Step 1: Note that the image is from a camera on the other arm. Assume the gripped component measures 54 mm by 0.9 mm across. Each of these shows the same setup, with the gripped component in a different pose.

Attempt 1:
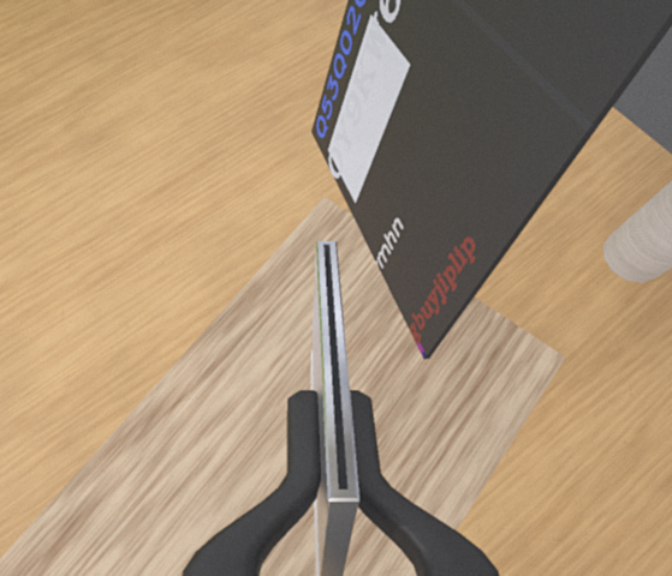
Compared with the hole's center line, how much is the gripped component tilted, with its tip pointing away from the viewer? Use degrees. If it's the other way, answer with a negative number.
1
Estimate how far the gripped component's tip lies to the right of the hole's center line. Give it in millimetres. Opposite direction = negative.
2.5
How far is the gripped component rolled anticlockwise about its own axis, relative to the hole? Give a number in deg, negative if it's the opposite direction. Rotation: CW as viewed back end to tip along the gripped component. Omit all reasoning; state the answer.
16
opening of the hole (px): x=333, y=342

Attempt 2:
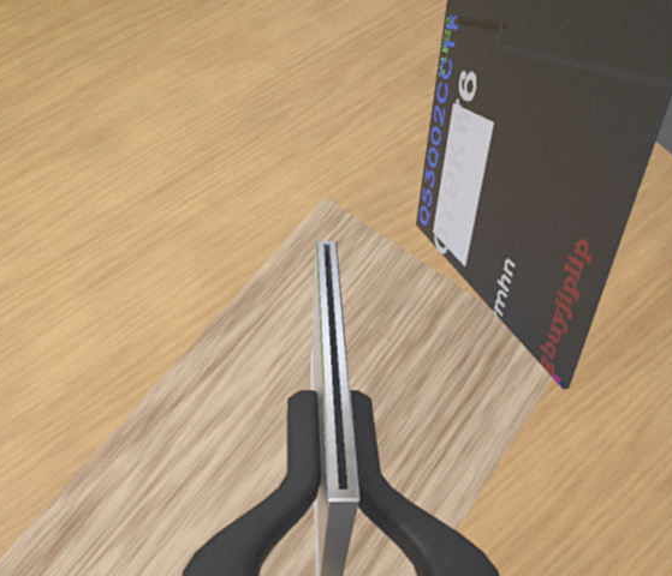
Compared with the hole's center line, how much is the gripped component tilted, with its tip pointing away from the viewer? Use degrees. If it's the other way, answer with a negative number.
-15
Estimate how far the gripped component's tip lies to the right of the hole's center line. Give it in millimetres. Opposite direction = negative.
21.3
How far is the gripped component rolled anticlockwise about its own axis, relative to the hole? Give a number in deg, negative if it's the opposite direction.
8
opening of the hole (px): x=333, y=342

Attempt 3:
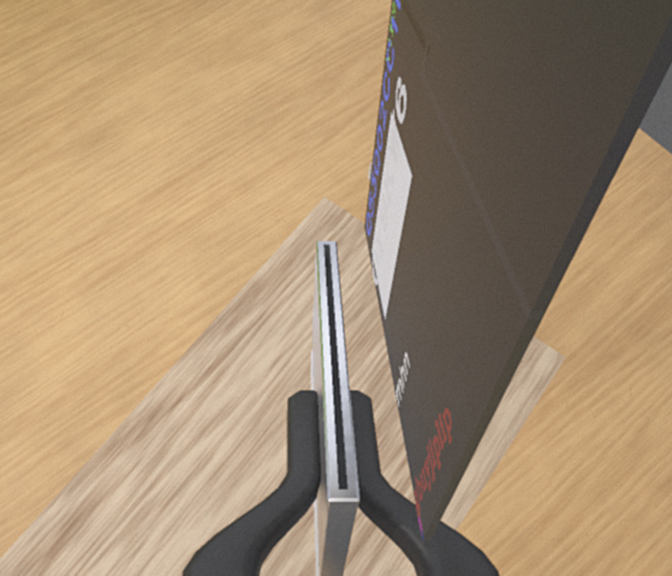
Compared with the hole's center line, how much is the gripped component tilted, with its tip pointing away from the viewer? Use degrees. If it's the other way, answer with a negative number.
0
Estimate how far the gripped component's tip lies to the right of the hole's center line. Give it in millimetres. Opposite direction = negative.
8.8
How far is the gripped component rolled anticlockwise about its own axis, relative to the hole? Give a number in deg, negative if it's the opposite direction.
1
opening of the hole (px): x=333, y=342

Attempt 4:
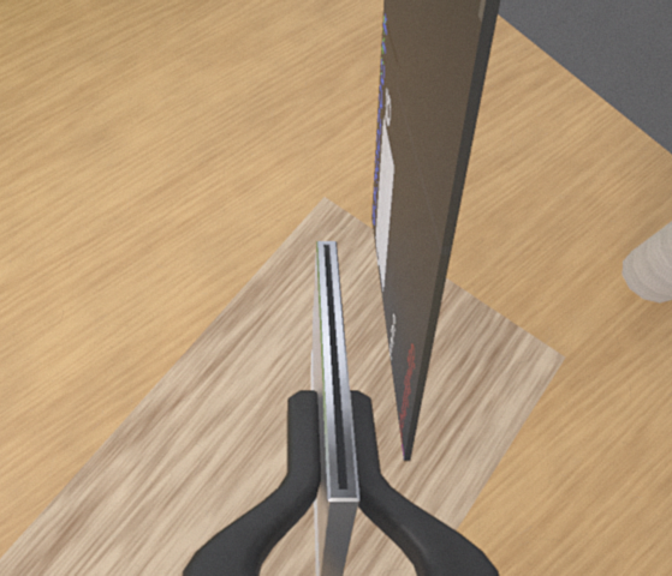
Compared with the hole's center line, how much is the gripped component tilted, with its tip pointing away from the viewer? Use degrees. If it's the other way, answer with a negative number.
-1
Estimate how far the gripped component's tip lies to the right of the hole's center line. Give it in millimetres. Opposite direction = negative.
8.5
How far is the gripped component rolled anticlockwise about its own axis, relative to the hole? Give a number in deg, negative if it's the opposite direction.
-1
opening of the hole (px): x=333, y=342

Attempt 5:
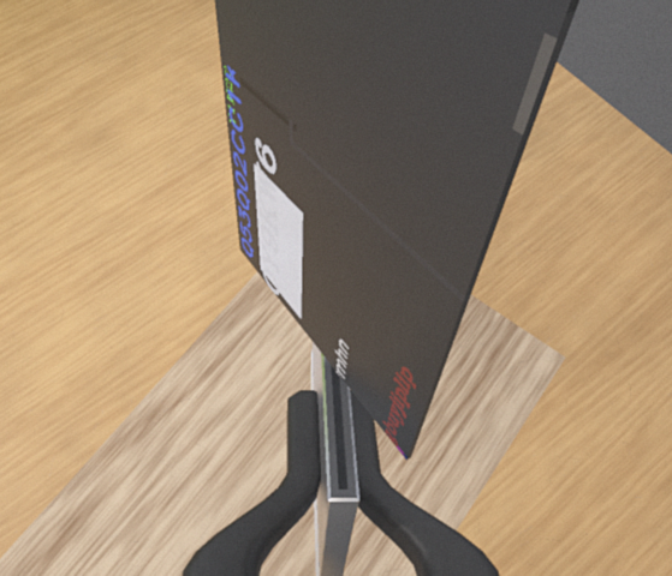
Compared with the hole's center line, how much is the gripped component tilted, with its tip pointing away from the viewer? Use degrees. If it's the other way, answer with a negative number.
2
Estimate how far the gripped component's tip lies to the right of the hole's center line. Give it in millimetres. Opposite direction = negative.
-3.9
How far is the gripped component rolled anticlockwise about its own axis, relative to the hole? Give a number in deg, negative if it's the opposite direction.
31
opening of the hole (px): x=333, y=342

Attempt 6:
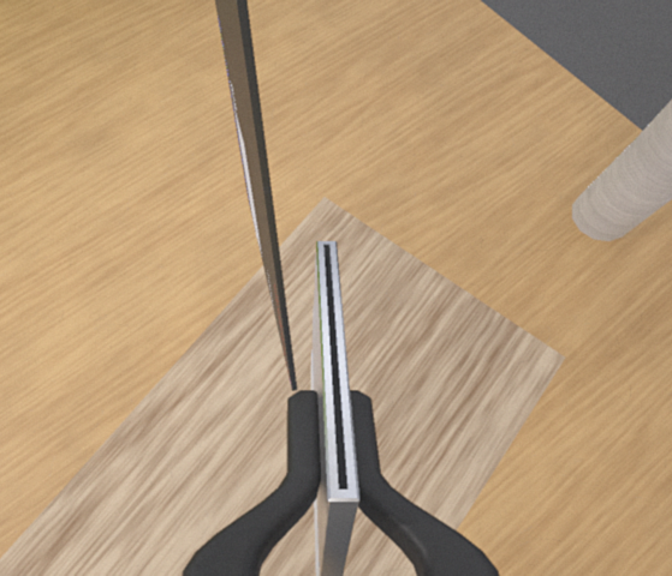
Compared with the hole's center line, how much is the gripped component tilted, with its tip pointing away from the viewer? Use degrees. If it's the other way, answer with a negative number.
-2
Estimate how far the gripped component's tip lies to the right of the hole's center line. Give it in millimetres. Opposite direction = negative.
-12.2
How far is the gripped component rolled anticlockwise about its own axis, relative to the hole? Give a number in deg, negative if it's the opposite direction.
11
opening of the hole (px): x=333, y=342

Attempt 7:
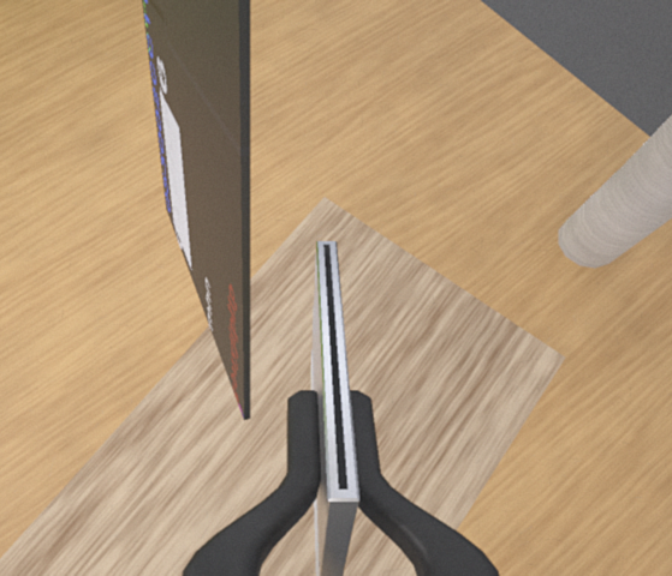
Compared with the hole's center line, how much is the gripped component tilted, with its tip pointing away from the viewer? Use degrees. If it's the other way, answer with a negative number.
-6
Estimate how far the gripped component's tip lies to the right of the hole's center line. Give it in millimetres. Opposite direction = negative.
-22.6
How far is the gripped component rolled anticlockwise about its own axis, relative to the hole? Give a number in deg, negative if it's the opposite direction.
20
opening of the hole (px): x=333, y=342

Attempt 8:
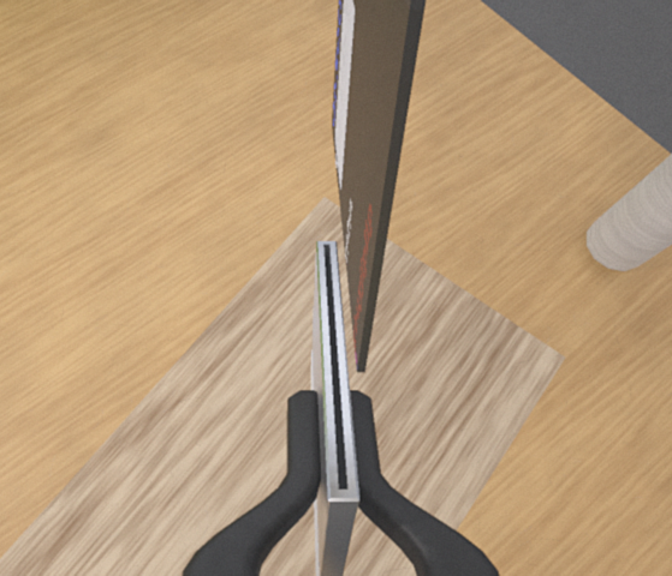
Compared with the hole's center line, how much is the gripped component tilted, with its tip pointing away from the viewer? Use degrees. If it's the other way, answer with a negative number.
0
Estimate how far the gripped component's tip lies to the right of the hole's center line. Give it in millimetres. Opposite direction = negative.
0.0
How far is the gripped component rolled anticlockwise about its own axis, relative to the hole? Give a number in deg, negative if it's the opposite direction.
0
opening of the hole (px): x=333, y=342
